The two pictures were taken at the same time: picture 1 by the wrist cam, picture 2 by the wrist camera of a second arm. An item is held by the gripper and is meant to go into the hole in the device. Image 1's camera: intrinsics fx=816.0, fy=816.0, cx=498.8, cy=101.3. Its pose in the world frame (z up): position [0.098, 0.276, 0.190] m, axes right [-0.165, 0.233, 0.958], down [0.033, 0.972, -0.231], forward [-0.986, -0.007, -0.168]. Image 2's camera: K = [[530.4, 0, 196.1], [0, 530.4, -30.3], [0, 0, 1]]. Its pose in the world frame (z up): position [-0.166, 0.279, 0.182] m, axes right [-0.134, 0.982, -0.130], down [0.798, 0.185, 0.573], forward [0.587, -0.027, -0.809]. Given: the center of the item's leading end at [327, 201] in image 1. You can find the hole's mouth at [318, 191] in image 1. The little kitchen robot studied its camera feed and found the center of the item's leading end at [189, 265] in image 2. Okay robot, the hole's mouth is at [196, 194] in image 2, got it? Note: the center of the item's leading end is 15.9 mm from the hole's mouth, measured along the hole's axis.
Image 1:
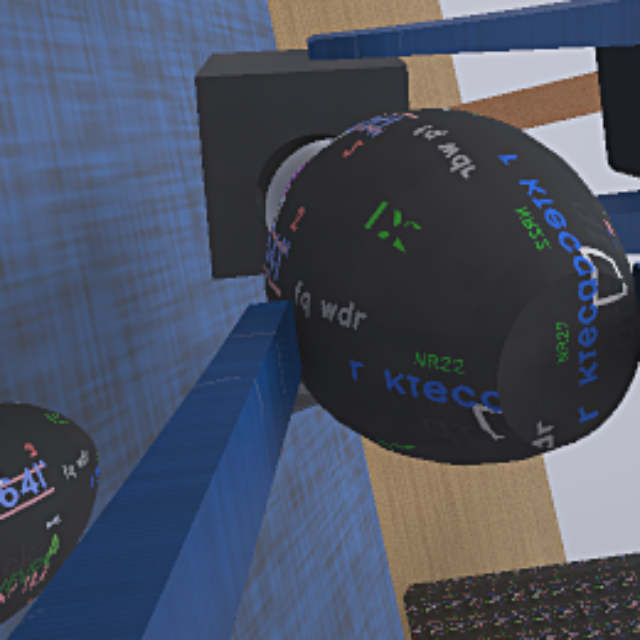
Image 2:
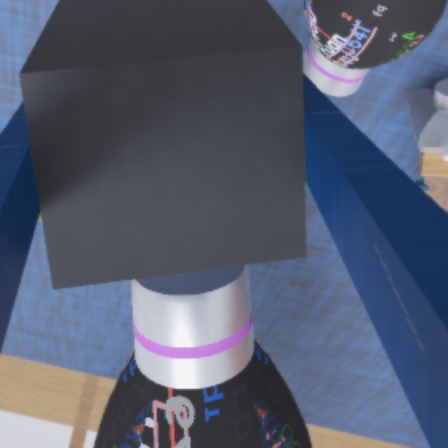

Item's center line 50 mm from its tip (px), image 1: [453, 281]
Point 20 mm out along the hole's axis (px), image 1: [321, 221]
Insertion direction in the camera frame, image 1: [-0.24, -0.18, 0.95]
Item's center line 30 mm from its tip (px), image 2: [199, 416]
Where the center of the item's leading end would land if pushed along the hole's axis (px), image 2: [184, 200]
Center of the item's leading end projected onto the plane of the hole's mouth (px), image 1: [323, 179]
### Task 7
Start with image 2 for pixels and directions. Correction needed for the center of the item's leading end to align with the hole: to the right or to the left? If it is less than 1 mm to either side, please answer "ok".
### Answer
Right
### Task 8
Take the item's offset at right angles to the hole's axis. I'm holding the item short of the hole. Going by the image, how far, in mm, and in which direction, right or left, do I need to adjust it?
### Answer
3 mm, right
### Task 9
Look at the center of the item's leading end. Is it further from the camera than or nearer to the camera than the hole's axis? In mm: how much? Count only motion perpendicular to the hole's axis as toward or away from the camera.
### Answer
Nearer, 1 mm
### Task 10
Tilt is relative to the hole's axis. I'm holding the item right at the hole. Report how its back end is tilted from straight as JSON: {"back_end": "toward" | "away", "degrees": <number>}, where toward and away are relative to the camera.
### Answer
{"back_end": "toward", "degrees": 18}
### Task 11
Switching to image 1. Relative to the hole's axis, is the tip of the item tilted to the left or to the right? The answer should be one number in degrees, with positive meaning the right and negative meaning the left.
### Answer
-18
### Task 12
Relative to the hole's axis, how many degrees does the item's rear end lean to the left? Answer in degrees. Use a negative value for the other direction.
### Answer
-18
